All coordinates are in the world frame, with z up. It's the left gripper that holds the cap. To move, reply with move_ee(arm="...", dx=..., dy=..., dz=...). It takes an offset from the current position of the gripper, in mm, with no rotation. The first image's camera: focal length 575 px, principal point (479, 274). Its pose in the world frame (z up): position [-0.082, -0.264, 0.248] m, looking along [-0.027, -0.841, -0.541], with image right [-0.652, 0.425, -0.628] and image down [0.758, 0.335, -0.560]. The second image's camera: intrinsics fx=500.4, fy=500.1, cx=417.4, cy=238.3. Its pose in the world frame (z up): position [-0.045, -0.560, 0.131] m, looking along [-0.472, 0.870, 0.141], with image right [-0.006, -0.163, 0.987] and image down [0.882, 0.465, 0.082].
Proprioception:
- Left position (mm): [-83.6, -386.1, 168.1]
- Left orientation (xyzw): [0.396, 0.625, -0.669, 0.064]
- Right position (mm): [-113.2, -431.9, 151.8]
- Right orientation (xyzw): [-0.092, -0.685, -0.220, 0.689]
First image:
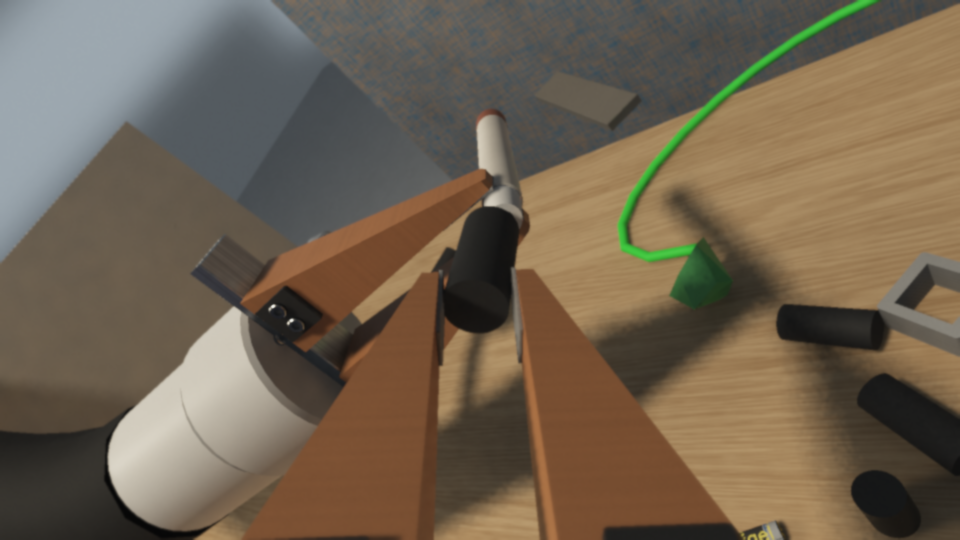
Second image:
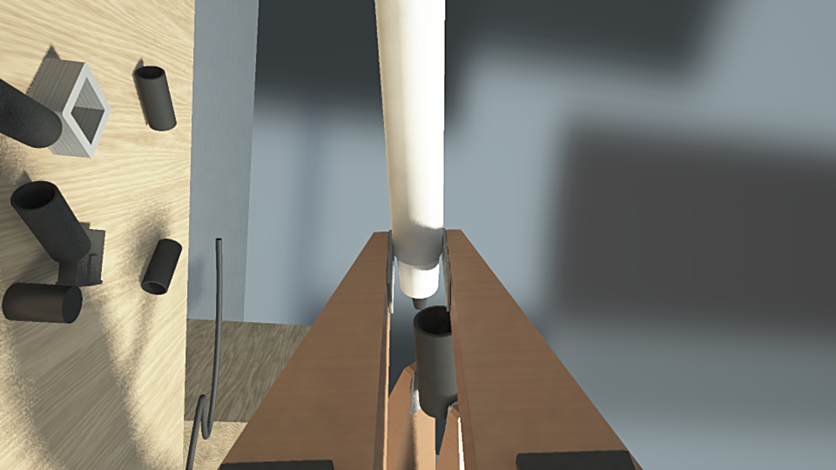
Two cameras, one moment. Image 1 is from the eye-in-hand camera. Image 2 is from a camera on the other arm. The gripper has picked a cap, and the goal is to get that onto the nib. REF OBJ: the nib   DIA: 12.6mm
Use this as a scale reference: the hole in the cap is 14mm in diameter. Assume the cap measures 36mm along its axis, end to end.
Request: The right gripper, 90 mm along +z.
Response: move_ee(arm="right", dx=0.0, dy=0.0, dz=90.0)

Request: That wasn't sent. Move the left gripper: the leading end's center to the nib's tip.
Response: move_ee(arm="left", dx=-3.2, dy=-3.7, dz=-6.8)
